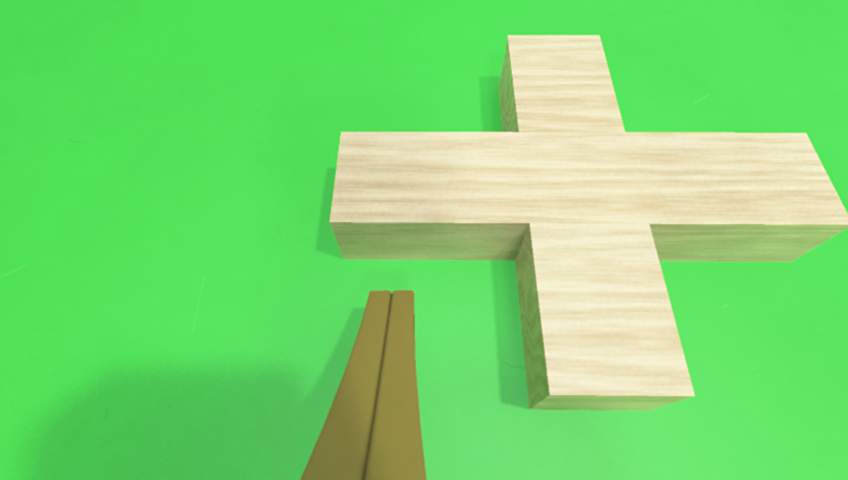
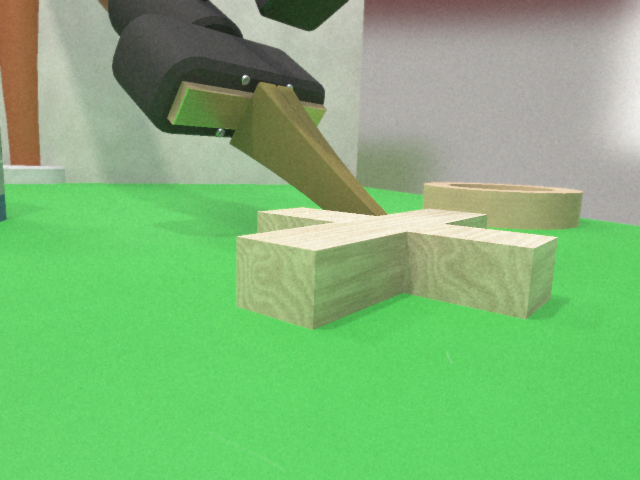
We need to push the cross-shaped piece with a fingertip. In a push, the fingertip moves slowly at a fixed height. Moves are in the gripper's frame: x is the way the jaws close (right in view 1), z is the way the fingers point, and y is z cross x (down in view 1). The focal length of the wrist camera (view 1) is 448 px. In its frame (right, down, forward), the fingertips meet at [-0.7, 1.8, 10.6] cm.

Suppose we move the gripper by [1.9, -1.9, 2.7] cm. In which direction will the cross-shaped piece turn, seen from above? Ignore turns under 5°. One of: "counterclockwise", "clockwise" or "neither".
clockwise

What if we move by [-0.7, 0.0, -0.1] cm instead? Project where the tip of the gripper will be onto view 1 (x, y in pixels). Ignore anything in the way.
[362, 320]
